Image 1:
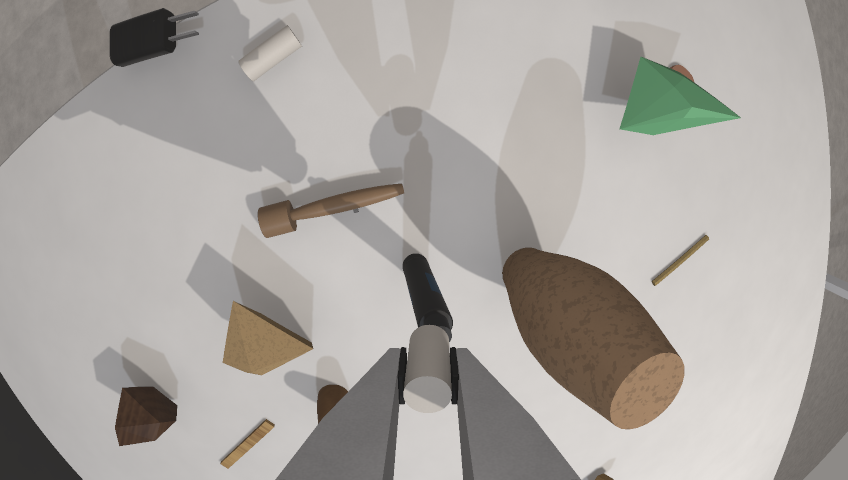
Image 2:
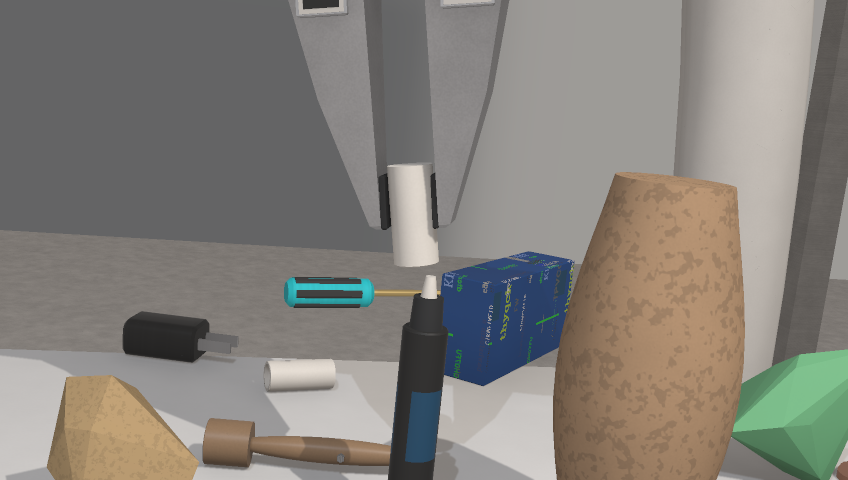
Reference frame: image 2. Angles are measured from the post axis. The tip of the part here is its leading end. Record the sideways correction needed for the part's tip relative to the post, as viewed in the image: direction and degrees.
Left, 9.5°

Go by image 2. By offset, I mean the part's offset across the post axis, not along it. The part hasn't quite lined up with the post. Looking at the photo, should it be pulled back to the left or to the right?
It should be pulled back to the right.

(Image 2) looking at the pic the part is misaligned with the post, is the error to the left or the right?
to the left

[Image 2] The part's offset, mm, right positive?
-5 mm

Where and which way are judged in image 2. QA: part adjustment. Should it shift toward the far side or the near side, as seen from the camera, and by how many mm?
Near side, 5 mm

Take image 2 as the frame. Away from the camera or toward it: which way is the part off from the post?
away

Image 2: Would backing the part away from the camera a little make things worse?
Yes
